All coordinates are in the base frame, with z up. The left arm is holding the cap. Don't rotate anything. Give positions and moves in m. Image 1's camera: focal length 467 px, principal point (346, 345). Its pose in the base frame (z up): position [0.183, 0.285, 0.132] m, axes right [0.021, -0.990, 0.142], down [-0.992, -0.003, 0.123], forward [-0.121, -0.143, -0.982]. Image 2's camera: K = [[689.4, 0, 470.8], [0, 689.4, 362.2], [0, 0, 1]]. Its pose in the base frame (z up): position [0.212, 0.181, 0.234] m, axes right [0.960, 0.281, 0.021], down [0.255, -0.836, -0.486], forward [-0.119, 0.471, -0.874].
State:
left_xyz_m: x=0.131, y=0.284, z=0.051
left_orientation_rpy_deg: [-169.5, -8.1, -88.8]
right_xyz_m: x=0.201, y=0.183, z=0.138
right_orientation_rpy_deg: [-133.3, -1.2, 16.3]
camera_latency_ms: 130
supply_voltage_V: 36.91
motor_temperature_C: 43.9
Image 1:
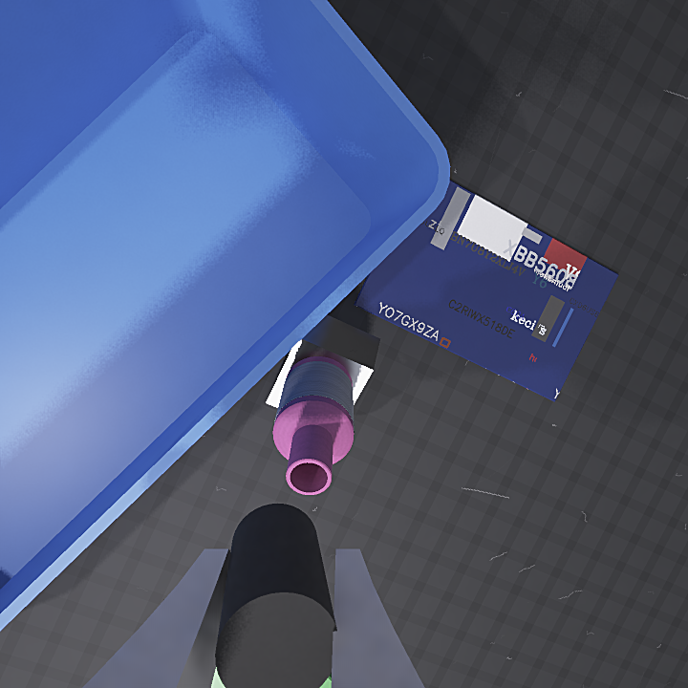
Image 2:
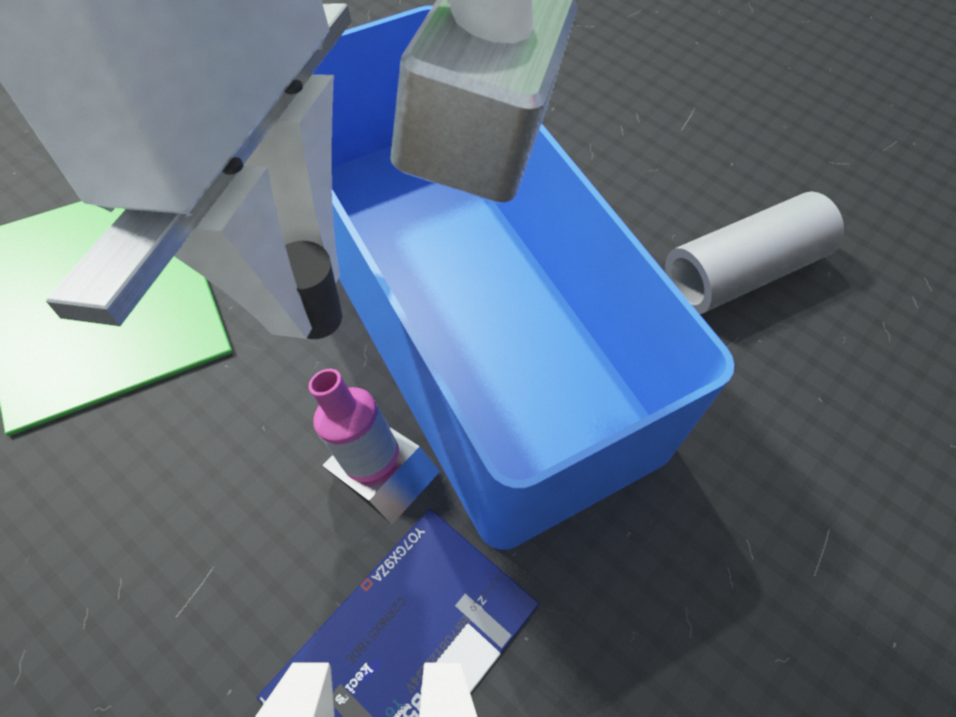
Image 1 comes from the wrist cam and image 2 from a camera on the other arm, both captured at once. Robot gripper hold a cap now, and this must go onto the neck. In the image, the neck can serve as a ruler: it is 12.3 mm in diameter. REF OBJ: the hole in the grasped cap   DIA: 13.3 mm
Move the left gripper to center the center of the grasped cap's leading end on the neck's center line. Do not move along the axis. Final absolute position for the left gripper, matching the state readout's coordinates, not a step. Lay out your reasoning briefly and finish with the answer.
Now at x=0.131, y=0.284, z=0.051
Move by x=-0.008, y=-0.005, z=-0.002
x: 0.131 - 0.008 = 0.123
y: 0.284 - 0.005 = 0.279
z: 0.051 - 0.002 = 0.049
Final answer: x=0.123, y=0.279, z=0.049
